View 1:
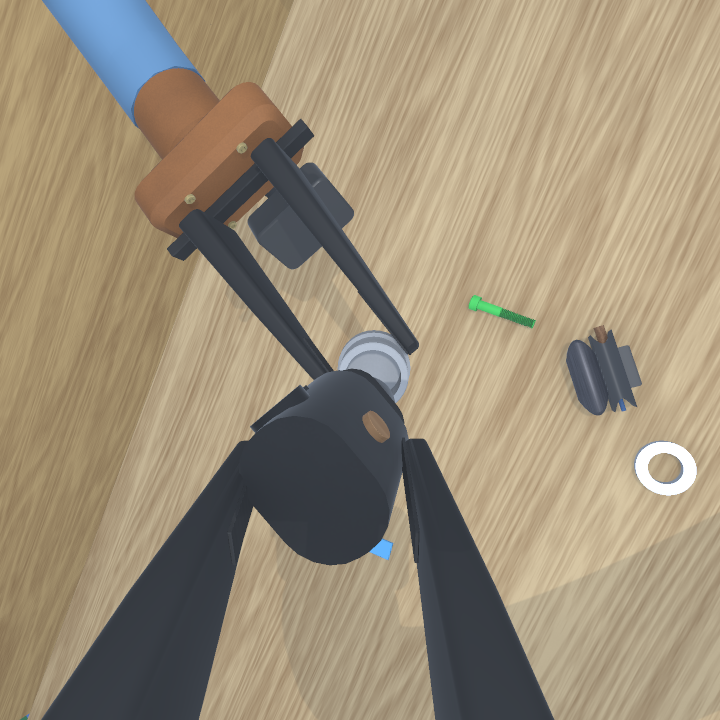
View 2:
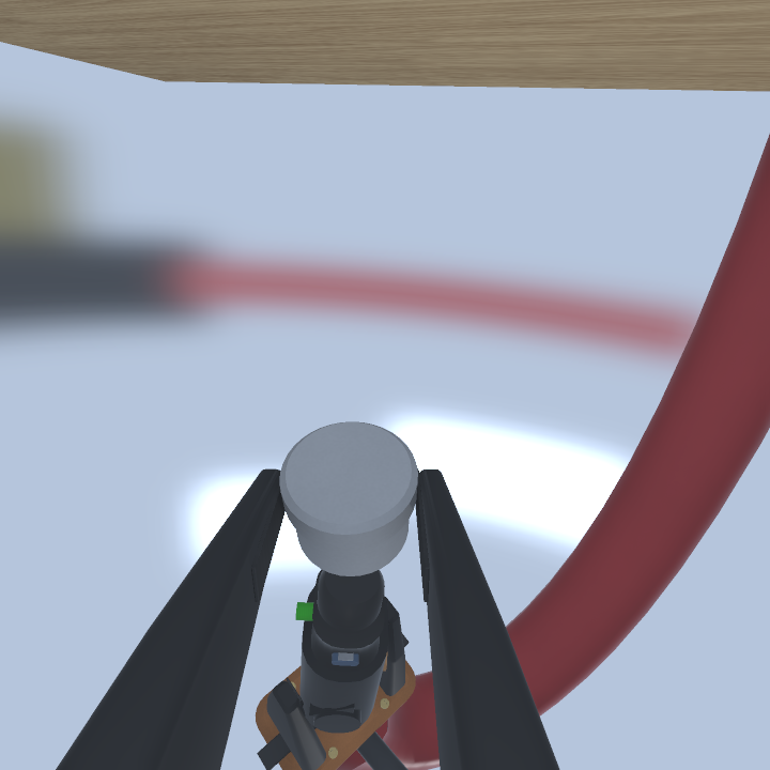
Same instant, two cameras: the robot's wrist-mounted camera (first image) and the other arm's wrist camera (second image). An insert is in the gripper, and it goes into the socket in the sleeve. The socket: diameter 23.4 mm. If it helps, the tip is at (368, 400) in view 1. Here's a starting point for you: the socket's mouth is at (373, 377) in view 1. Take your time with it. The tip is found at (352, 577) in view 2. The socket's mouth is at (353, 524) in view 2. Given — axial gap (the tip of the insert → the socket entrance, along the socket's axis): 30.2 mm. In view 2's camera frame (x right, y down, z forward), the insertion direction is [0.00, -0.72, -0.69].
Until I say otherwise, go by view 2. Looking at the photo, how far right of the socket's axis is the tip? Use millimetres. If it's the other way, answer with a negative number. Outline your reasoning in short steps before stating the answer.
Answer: Tip at (352, 577), socket at (353, 524)
Gap along the axis ≈ 30.2 mm
Pushed straight in, it lands at (347, 524)
Its miss has a component of 5.1 px left
Scale that way ≈ 3.78 px/mm
Offset = 5.1 / 3.78 = 1.3 mm
=> -1.3
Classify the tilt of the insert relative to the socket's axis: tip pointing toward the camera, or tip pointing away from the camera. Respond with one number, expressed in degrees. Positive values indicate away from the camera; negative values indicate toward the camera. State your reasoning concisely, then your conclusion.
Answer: Tip at (352, 577)
50 mm back along its center line: (342, 654)
If it were straight, that would be at (358, 641)
The difference has a component of 11.5 px toward the camera
At about 2.85 px/mm, that's 11.5 / 2.85 = 4.0 mm
Its back end leans asin(4.0 / 50) = 5° that way, so its tip points away from the camera
=> +5
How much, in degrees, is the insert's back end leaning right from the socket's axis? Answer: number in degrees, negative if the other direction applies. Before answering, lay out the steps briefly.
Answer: Tip at (352, 577)
50 mm back along its center line: (342, 654)
If it were straight, that would be at (358, 641)
The difference has a component of 17.2 px left
At about 2.75 px/mm, that's 17.2 / 2.75 = 6.3 mm
Its back end leans asin(6.3 / 50) = 7° that way, so its tip points right
=> -7
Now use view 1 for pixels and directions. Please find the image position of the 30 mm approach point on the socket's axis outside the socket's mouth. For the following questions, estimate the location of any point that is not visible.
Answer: (371, 398)
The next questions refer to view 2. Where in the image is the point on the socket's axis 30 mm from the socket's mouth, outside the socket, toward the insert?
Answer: (357, 577)
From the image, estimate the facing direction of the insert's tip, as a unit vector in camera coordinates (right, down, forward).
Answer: [0.11, -0.78, -0.62]
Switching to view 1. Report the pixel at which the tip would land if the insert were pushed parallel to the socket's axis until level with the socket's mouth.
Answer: (370, 379)
